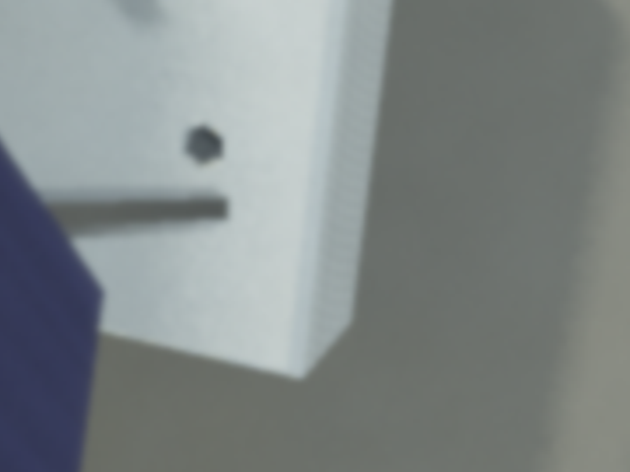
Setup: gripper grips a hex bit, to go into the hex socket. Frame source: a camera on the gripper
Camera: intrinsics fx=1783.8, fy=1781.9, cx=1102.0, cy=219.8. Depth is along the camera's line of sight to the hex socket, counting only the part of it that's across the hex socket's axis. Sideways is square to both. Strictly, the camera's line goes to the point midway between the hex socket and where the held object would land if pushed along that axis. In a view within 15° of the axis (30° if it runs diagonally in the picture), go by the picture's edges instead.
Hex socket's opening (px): [202, 145]
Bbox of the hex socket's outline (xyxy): [181, 125, 223, 165]
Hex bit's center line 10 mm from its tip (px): [133, 211]
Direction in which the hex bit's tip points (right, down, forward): [0.03, -0.03, 1.00]
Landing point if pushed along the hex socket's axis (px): [256, 169]
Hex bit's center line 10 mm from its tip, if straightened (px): [144, 266]
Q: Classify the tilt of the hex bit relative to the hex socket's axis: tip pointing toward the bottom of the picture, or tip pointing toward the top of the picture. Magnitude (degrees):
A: 19 degrees down
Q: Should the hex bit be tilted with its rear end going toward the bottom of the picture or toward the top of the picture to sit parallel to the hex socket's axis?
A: Down
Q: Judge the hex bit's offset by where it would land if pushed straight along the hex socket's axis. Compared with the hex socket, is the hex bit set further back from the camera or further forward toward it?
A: Further forward
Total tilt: 22 degrees
